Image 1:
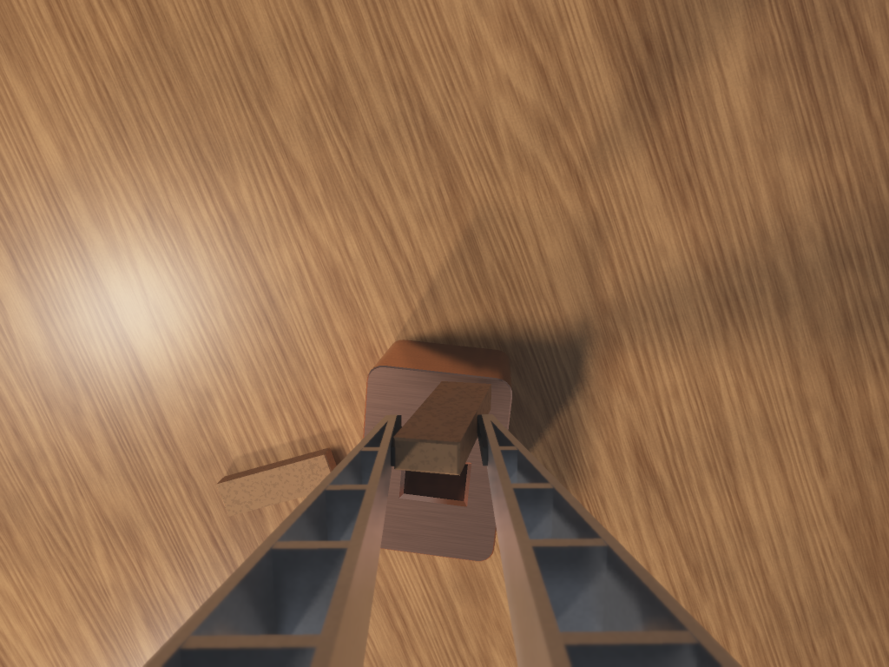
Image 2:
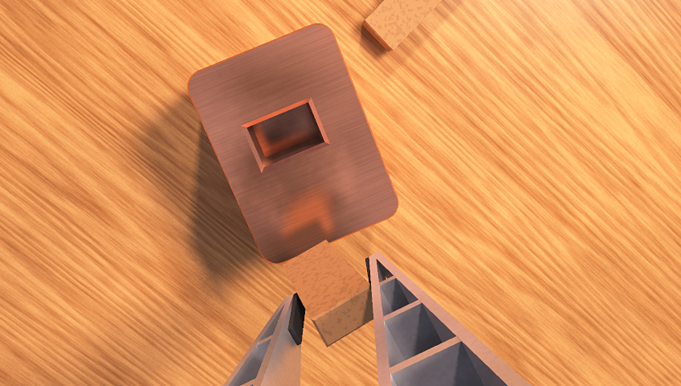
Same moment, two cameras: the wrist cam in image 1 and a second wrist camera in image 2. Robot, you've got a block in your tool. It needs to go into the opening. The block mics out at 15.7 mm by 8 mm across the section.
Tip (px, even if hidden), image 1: (466, 394)
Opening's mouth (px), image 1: (434, 480)
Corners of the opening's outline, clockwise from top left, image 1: (406, 458), (467, 465), (463, 503), (402, 495)
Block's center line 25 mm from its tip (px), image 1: (450, 419)
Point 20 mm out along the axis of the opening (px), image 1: (428, 507)
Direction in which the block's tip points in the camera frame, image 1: [0.21, -0.18, 0.96]
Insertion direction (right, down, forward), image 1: [0.09, -0.20, 0.98]
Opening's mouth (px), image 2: (286, 135)
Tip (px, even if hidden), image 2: (309, 262)
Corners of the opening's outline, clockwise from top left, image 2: (246, 127), (308, 102), (325, 142), (263, 167)
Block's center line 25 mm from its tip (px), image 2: (325, 284)
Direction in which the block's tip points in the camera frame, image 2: [-0.22, -0.12, 0.97]
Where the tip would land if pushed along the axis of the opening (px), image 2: (307, 248)
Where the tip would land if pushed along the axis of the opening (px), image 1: (469, 380)
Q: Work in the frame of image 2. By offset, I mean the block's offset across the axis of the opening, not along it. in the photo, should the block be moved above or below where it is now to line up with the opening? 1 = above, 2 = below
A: 1
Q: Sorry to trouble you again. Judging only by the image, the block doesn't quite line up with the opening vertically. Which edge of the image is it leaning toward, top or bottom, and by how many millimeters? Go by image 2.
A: Bottom, 39 mm
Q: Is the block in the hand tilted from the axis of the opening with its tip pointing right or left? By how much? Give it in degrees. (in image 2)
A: Left, 6.8 degrees
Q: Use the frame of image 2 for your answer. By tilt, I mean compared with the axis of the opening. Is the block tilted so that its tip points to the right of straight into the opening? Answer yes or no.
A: no
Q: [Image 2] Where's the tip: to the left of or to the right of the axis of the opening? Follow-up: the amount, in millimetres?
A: Right, 7 mm
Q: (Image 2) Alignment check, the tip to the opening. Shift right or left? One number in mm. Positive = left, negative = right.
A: +7
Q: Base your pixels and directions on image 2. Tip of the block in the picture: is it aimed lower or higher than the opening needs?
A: lower
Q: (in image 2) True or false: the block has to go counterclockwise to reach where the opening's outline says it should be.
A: False.
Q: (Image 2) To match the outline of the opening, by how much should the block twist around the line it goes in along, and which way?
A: Clockwise, 5.3°.
